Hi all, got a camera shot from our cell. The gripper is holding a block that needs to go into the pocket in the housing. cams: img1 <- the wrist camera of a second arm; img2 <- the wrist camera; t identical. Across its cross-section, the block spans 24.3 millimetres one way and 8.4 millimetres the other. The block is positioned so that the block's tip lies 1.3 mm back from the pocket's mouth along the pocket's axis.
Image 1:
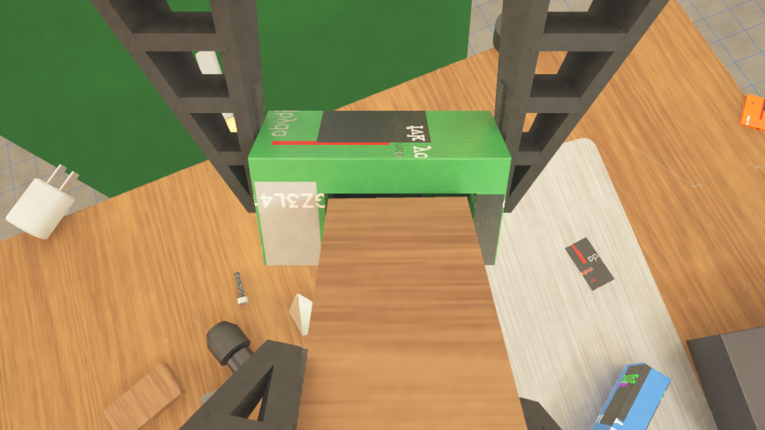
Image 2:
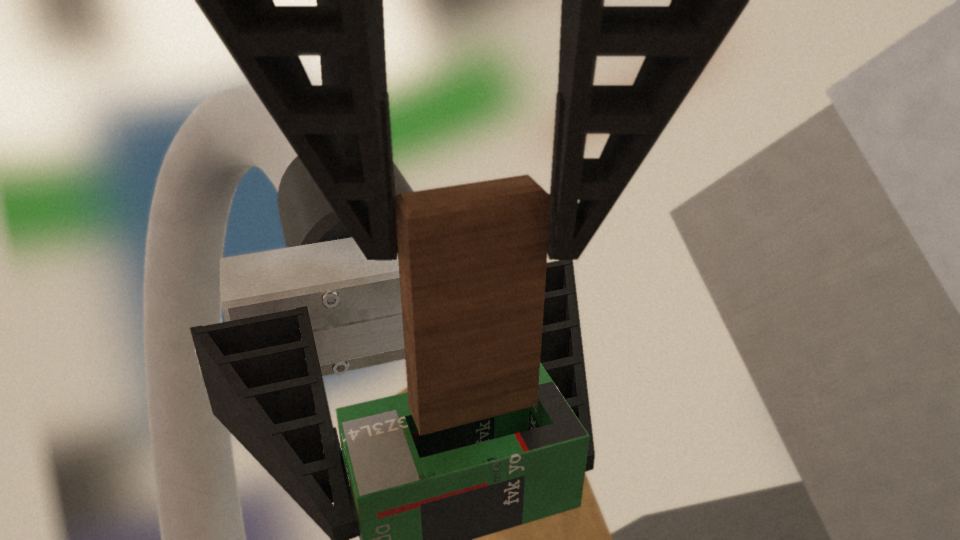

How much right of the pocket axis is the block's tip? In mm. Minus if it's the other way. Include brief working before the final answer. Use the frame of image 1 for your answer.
Leading end at (397, 214), pocket at (399, 220)
Gap along the axis ≈ 1.3 mm
Pushed straight in, it lands at (397, 211)
Its miss has a component of 2.1 px left
Scale that way ≈ 5.43 px/mm
Offset = 2.1 / 5.43 = 0.4 mm
Answer: -0.4

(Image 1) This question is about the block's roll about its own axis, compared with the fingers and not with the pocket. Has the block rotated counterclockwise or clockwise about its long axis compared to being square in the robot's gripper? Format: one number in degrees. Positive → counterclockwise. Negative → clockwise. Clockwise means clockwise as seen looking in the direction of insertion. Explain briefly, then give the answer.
Across its leading end, its midline runs from (335, 215) to (459, 214)
Square in the fingers, that would run from (337, 197) to (454, 231)
So it's rolled about 20° counterclockwise
Answer: 20

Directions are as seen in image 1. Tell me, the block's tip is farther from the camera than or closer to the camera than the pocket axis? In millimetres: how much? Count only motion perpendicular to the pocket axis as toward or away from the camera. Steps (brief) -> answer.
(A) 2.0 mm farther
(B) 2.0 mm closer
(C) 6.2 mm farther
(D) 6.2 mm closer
Image 1: leading end at (397, 214), pocket at (399, 220)
Image 2: leading end at (472, 409), pocket at (478, 419)
Let g be the gap along the axis, d the offset away from image 1's camera, and s the offset to the right in image 1
s ≈ -0.4 mm
In image 1 it looks -1.0 mm out along the axis: 0.56 g + 0.83 d = -1.0
In image 2 it looks 2.1 mm out along the axis: 0.71 g - 0.65 d + 0.28 s = 2.1
Solving: g = 1.2 mm, d = -2.0 mm
Answer: B

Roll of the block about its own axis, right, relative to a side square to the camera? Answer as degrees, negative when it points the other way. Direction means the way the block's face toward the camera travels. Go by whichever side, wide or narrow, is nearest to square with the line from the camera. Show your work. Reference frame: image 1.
Across its leading end, its midline runs from (335, 215) to (459, 214)
Square to the camera, that would run from (335, 217) to (459, 211)
So it's rolled about 3° right
Answer: 3

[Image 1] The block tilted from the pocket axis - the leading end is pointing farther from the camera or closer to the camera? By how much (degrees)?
0 deg

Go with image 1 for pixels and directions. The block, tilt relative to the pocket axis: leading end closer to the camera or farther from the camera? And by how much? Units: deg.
0 deg
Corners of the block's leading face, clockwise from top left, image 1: (334, 200), (460, 198), (458, 228), (336, 230)
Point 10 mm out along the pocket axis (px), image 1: (401, 253)
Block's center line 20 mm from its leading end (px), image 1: (400, 288)
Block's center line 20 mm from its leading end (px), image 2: (472, 329)
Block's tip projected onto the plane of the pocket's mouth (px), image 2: (472, 413)

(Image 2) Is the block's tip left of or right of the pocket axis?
Left

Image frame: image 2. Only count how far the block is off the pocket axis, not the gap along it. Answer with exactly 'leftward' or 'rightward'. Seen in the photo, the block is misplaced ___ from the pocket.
leftward
